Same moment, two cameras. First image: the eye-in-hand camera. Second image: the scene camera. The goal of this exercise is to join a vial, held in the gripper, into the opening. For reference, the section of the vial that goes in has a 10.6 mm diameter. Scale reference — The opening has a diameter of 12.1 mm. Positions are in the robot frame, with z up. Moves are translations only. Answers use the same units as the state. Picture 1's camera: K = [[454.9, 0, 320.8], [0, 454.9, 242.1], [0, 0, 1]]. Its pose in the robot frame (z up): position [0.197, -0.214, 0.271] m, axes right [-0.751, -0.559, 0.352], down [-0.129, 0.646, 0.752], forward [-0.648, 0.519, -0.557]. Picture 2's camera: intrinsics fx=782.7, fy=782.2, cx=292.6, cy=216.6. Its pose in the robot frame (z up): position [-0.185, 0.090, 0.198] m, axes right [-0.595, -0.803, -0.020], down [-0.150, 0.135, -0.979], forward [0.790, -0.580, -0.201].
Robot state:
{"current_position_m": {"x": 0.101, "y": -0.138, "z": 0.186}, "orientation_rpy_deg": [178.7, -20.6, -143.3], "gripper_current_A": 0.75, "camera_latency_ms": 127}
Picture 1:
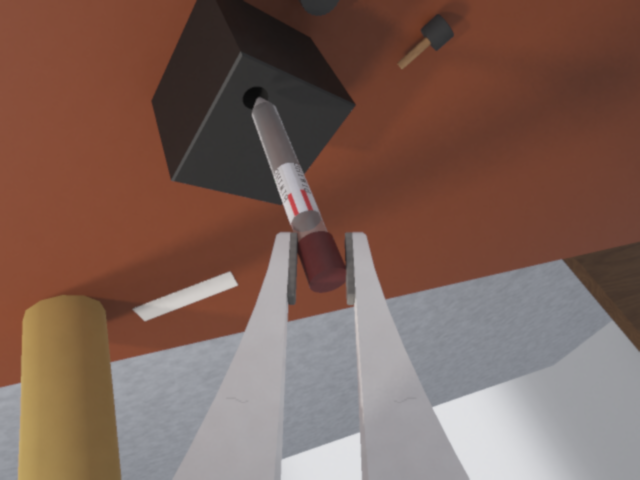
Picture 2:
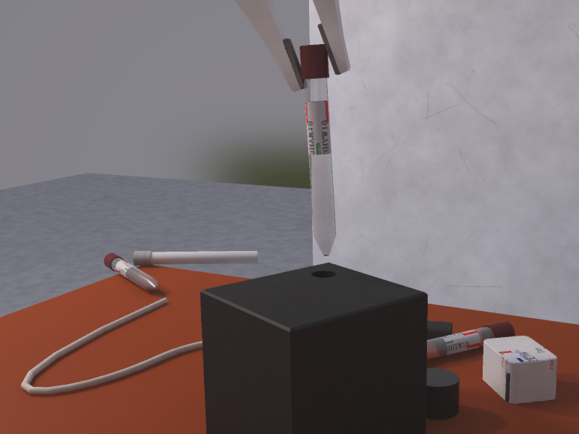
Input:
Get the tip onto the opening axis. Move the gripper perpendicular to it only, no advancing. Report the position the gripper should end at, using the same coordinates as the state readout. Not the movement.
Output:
{"x": 0.098, "y": -0.134, "z": 0.186}

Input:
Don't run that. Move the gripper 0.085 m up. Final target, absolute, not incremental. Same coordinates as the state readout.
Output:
{"x": 0.101, "y": -0.138, "z": 0.271}
